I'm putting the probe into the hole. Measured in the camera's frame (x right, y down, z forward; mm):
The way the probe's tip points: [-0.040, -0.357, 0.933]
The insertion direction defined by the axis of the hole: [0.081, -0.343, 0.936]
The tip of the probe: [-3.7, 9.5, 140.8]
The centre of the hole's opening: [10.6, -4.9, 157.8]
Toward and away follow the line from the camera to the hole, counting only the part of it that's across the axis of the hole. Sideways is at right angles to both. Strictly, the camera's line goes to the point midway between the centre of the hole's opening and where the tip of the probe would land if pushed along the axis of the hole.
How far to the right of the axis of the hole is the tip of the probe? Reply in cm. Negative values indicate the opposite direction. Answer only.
-1.13
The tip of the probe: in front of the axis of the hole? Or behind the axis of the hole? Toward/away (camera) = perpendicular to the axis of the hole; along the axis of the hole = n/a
Behind
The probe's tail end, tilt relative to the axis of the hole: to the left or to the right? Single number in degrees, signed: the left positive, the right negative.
-6.9
